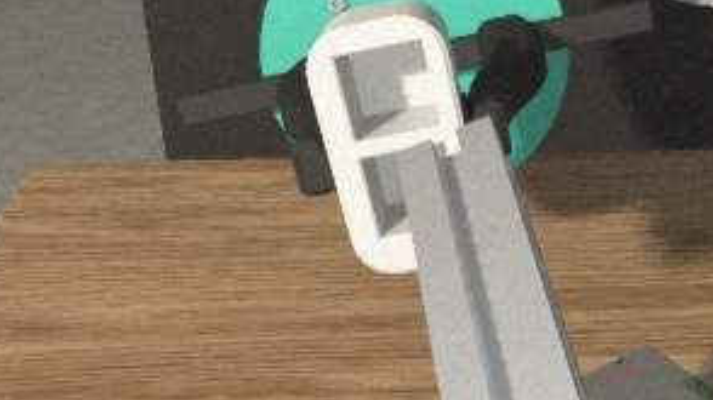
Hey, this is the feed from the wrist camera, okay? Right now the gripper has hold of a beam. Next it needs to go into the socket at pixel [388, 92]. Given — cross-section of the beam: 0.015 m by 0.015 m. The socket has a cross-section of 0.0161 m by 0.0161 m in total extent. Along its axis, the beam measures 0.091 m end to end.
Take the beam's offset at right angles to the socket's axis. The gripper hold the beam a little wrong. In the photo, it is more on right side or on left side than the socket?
Right side
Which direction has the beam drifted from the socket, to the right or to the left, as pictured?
It has drifted to the right.
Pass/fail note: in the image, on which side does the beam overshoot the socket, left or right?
Right
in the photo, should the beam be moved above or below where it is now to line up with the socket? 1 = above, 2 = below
1
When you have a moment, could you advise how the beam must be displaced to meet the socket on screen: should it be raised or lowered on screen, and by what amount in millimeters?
Raised, 5.2 mm
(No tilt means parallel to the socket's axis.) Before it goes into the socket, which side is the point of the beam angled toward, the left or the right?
It's angled toward the left.
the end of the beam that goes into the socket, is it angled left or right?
left
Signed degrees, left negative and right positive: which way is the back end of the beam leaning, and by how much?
+7.8°
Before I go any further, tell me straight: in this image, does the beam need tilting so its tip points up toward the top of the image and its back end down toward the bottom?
No
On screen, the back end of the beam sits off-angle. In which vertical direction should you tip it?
Up
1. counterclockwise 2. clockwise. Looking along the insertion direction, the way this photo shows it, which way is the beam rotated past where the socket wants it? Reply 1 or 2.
1
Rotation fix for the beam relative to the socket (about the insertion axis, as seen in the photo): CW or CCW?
CW
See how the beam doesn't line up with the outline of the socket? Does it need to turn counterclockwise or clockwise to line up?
clockwise
